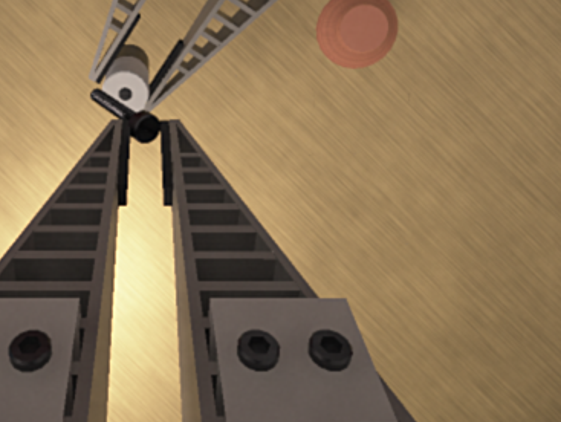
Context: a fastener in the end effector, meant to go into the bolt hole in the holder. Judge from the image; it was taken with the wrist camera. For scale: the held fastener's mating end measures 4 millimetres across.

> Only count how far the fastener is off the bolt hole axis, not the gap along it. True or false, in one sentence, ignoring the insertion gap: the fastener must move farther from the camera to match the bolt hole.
True, it must move farther from the camera.

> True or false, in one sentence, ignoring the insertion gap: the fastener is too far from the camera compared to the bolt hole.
False, it is not too far from the camera.

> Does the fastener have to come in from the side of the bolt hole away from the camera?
No

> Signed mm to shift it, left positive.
-9 mm

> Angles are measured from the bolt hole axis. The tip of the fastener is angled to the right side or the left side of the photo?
It is angled to the left side.

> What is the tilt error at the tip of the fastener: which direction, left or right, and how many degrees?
Left, 29°

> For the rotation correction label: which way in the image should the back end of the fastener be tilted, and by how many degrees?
Left, 29°
